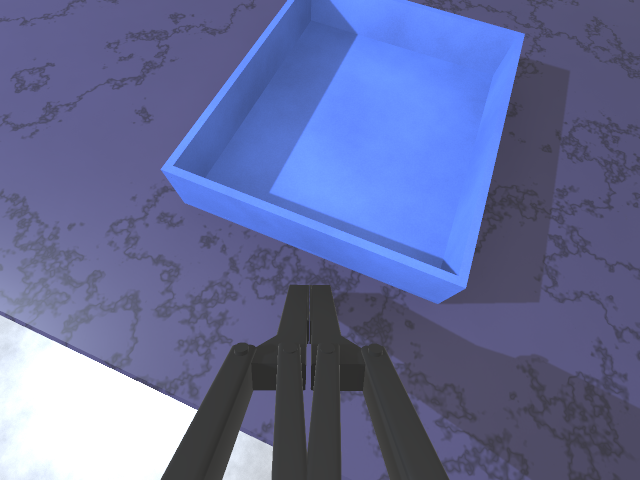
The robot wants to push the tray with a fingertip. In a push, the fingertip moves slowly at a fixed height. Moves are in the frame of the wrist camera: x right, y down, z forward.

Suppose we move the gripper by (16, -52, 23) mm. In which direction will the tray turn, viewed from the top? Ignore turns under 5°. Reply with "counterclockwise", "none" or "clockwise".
none
